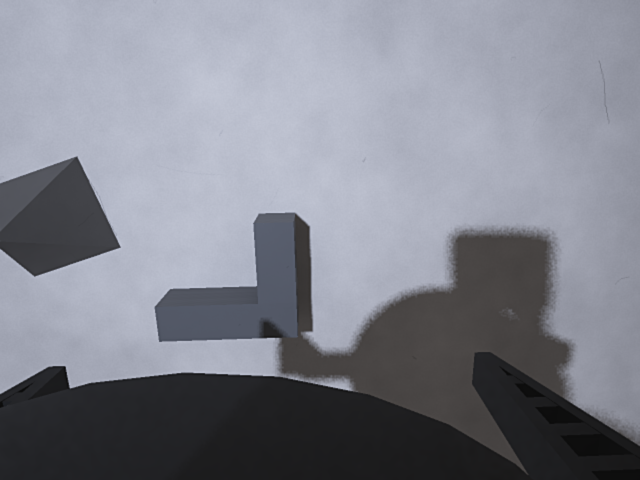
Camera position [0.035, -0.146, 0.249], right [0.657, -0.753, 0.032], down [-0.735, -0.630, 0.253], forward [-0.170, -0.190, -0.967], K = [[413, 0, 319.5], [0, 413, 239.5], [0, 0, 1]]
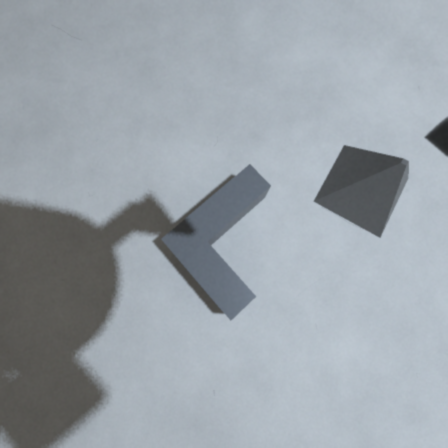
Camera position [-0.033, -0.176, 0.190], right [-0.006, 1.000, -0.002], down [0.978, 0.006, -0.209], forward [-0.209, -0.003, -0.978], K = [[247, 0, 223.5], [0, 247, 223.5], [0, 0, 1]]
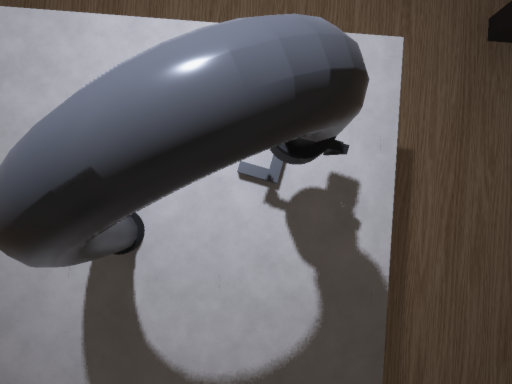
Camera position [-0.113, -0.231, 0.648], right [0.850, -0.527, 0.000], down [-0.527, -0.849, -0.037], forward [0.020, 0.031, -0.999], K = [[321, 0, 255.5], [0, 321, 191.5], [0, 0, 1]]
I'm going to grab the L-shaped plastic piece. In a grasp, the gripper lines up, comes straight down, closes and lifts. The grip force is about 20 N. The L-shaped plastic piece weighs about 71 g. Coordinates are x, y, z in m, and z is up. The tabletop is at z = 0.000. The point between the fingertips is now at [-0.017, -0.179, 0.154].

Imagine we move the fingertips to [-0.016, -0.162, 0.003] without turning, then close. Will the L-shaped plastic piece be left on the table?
No.

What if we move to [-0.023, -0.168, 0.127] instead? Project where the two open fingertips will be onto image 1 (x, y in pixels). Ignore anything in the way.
[75, 326] and [403, 316]

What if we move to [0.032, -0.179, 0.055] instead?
[244, 187] and [465, 182]

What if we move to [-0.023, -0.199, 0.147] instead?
[133, 422] and [496, 408]

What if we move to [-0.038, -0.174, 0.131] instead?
[56, 375] and [385, 364]
